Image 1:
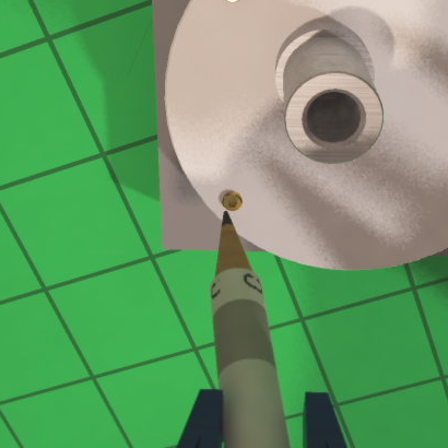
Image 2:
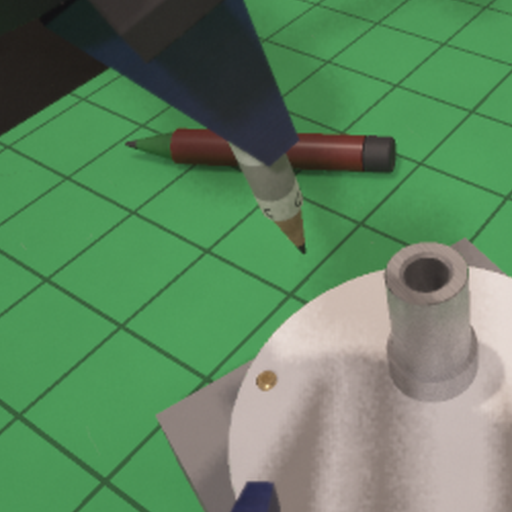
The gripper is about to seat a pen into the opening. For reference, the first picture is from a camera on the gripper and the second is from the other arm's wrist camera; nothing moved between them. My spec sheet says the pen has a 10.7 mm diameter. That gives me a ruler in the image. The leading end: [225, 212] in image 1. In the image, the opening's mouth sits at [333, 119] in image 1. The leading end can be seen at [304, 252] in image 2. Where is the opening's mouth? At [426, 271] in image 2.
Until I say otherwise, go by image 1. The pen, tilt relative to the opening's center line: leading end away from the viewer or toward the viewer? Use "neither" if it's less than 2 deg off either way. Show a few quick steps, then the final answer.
If it were straight, the pen would be seen about 29° from end-on
It's seen about 39° from end-on
Its back end leans 39 - 29 = 10° away from the viewer, so its leading end points toward the viewer
Answer: Toward

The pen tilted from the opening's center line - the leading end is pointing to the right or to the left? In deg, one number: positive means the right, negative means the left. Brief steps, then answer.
Leading end at [225, 212]
50 mm back along its center line: [249, 391]
If it were straight, that would be at [205, 355]
The difference has a component of 41.8 px to the right
At about 5.79 px/mm, that's 41.8 / 5.79 = 7.2 mm
Its back end leans asin(7.2 / 50) = 8° that way, so its leading end points to the left
Answer: -8

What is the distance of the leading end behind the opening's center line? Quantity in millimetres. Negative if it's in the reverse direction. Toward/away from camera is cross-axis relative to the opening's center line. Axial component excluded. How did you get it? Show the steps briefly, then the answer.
Image 1: leading end at [225, 212], opening at [333, 119]
Image 2: leading end at [304, 252], opening at [426, 271]
Let g be the gap along the axis, d the offset away from image 1's camera, and s the offset to the right in image 1
s ≈ -25.3 mm
In image 1 it looks 16.2 mm out along the axis: 0.37 g + 0.91 d + 0.2 s = 16.2
In image 2 it looks 7.7 mm out along the axis: 0.67 g - 0.42 d - 0.61 s = 7.7
Solving: g = 2.5 mm, d = 22.4 mm
Answer: +22.4

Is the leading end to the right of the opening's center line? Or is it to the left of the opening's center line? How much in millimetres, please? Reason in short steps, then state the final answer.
Leading end at [225, 212], opening at [333, 119]
Gap along the axis ≈ 2.6 mm
Pushed straight in, it lands at [226, 207]
Its miss has a component of 108.1 px to the left
Scale that way ≈ 4.27 px/mm
Offset = 108.1 / 4.27 = 25.3 mm
Answer: 25.3 mm left
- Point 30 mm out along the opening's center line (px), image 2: [420, 188]
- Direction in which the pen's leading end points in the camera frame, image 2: [0.10, 0.59, 0.80]
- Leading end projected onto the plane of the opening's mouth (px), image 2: [305, 259]

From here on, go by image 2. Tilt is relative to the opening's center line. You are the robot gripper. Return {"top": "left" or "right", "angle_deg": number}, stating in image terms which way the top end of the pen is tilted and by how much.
{"top": "left", "angle_deg": 5}

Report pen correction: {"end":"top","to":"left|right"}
{"end":"top","to":"right"}
